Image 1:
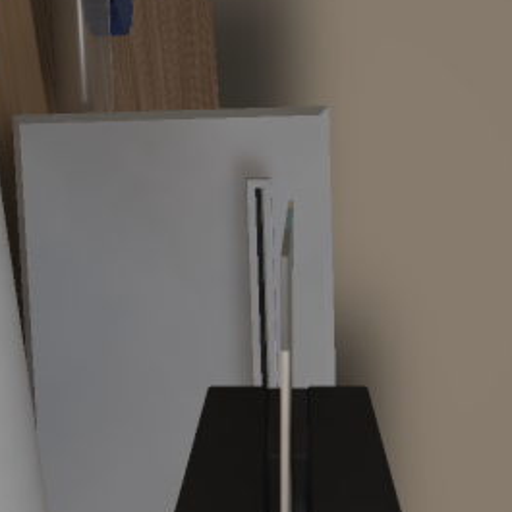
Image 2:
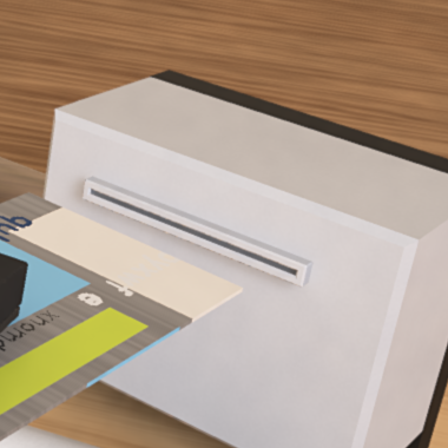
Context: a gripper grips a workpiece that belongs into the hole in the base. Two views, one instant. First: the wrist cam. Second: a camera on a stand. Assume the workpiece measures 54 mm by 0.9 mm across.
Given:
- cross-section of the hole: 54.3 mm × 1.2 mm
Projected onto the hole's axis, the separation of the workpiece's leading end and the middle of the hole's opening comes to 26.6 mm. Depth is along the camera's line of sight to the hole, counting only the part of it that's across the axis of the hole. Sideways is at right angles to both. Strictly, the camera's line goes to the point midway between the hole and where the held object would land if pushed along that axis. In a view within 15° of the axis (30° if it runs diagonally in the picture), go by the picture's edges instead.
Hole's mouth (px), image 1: (262, 317)
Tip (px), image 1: (291, 345)
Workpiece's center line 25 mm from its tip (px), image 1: (289, 375)
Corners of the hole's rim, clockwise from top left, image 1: (255, 193), (261, 193), (269, 439), (263, 439)
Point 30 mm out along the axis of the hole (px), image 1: (256, 345)
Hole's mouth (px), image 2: (187, 230)
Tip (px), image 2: (130, 238)
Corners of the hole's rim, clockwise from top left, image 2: (93, 191), (291, 269), (290, 274), (92, 195)
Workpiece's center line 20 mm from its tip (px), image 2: (75, 266)
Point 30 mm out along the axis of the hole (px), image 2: (113, 268)
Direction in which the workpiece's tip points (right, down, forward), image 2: [0.64, -0.25, 0.72]
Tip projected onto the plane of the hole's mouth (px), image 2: (194, 207)
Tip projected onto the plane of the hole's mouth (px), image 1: (292, 320)
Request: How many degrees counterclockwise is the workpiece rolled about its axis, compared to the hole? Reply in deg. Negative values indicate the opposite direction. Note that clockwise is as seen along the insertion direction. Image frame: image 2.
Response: -2
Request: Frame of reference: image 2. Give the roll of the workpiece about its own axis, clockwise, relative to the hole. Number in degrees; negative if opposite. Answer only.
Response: 2
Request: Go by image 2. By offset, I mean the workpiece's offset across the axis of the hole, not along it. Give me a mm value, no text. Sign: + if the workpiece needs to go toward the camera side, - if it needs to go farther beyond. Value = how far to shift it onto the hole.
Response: -5
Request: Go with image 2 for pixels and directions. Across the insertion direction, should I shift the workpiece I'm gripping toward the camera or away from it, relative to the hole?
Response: I should shift it away from the camera.
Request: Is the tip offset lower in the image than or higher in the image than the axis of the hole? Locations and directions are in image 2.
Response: Higher
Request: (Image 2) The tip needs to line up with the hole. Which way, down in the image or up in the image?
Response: Down
